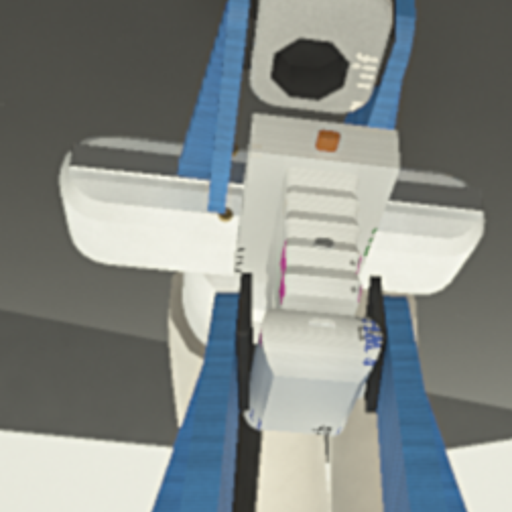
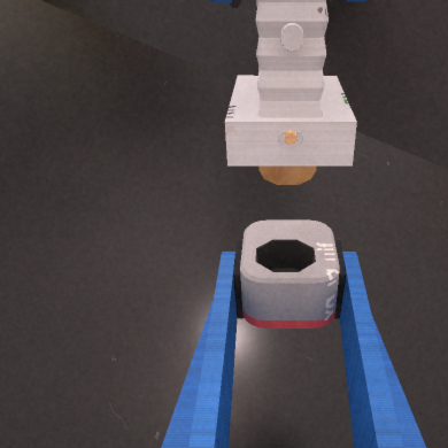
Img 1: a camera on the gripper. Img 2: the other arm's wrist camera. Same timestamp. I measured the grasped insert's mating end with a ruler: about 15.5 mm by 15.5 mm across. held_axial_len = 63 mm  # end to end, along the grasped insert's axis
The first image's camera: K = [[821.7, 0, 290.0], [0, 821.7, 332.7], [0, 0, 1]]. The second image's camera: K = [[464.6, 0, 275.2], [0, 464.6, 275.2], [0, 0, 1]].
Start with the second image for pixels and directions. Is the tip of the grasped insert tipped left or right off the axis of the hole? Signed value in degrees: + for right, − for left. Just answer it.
0

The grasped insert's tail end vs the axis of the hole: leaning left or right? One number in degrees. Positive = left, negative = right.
0
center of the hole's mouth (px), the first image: (309, 70)
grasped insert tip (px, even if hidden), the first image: (309, 153)
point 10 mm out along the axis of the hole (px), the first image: (309, 100)
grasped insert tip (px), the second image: (287, 175)
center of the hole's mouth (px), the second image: (285, 254)
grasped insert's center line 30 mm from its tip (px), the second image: (289, 58)
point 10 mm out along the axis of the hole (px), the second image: (285, 227)
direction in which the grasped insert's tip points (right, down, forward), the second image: [0.00, 0.81, 0.59]
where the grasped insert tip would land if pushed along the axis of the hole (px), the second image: (286, 254)
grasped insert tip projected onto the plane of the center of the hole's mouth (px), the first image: (310, 71)
